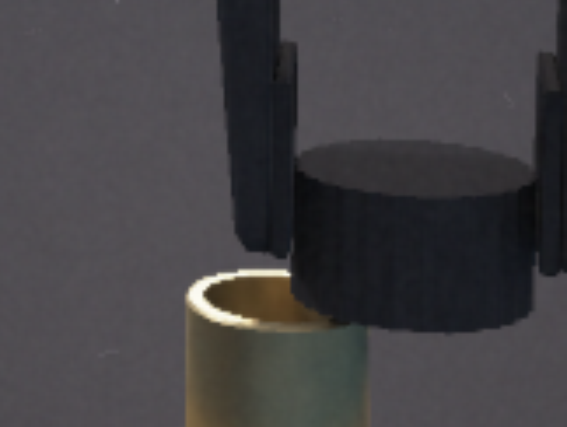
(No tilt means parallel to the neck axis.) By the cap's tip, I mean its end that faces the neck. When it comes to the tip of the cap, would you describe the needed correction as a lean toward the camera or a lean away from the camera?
Away
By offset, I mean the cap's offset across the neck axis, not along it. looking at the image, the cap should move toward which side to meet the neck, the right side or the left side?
the left side
